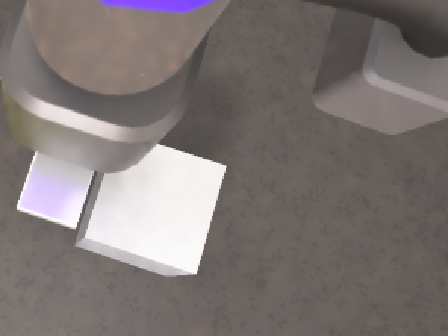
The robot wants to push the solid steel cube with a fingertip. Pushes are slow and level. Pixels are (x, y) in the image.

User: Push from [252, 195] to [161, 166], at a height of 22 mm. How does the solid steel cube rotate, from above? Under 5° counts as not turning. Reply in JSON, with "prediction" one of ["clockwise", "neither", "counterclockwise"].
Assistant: {"prediction": "counterclockwise"}
